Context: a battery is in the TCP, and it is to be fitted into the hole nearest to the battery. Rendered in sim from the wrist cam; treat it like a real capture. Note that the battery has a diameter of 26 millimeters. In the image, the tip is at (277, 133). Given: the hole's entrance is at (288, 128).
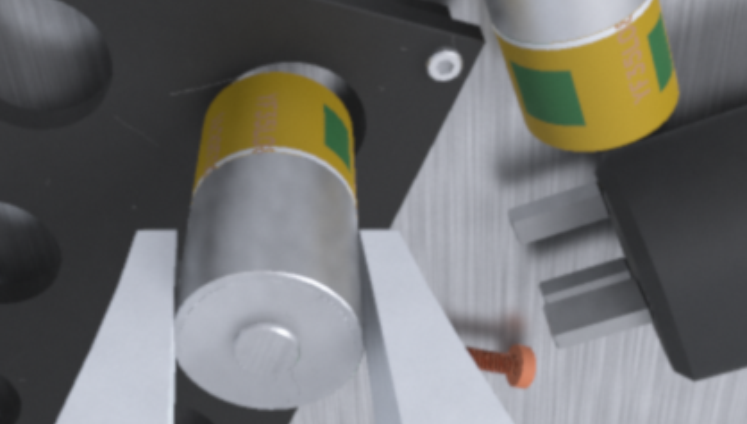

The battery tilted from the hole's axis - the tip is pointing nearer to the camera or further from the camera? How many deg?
Further, 2°

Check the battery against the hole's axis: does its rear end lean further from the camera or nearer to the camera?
Nearer

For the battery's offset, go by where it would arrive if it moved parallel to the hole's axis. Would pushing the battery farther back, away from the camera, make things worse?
No

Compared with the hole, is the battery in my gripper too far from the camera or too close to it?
It's too close to the camera.

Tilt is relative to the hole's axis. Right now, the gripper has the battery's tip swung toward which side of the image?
Right

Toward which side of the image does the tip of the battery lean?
Right

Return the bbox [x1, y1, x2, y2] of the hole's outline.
[211, 62, 366, 187]

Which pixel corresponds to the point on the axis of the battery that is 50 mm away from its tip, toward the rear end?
(266, 345)

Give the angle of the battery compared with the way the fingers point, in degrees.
5°

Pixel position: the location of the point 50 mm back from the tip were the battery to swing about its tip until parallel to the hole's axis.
(287, 354)

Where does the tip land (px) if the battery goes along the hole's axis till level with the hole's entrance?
(276, 120)
